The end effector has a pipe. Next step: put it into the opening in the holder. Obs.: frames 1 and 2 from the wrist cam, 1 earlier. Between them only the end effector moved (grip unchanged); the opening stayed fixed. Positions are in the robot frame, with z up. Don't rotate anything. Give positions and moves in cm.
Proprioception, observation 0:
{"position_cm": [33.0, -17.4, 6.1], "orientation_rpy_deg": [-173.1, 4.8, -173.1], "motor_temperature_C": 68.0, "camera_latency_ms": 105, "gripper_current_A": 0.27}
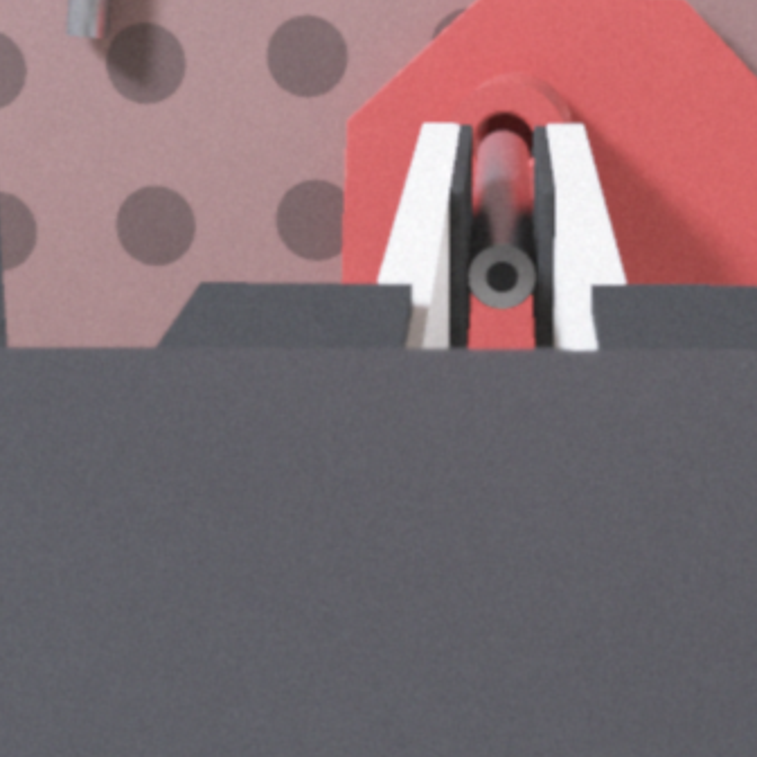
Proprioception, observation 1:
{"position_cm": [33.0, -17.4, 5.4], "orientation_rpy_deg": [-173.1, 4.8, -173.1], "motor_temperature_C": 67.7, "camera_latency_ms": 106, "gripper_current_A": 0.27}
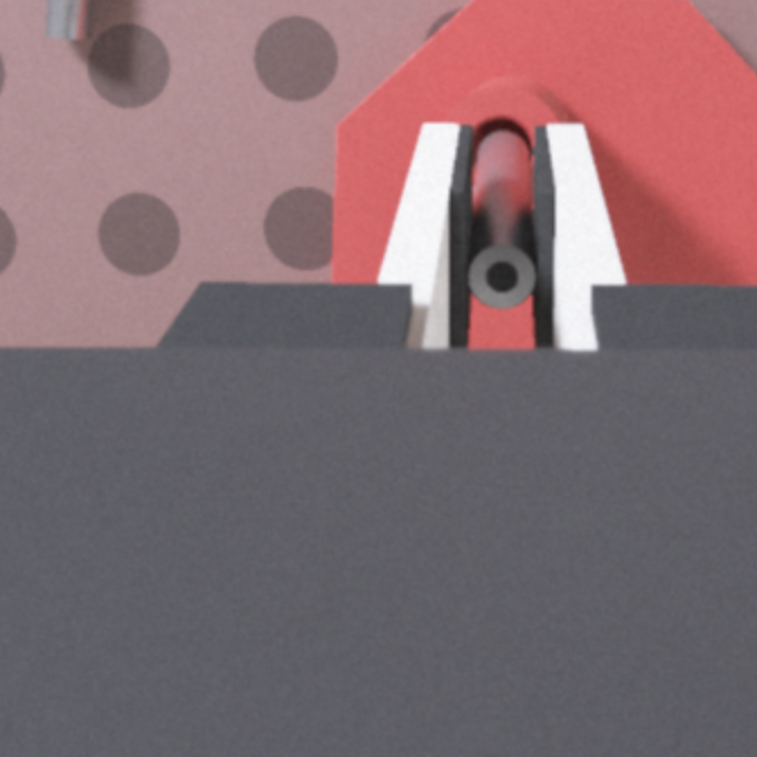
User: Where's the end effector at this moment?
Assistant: [33.0, -17.4, 5.4]
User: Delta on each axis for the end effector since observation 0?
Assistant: [0.0, 0.0, -0.7]
